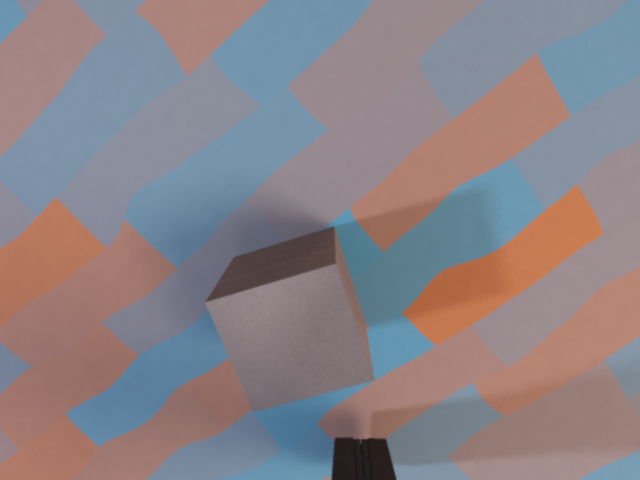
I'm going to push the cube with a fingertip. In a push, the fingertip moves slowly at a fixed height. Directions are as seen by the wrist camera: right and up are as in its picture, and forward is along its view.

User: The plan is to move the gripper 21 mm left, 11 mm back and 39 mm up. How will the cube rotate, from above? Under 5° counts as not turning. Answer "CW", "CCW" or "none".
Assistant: CW
